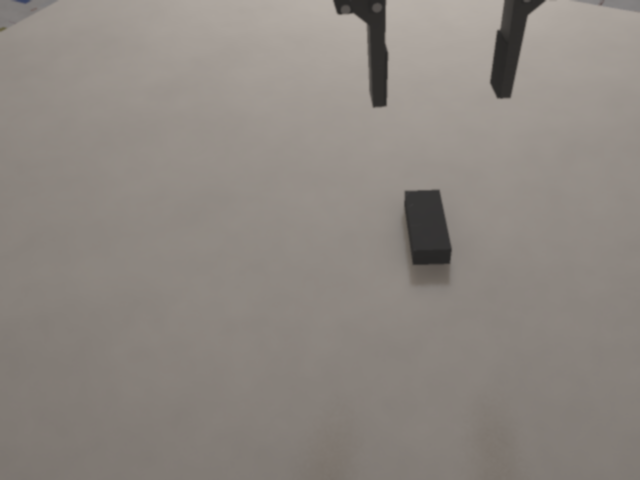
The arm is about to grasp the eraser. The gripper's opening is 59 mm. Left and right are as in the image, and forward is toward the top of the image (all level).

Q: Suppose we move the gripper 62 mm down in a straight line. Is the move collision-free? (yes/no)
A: yes
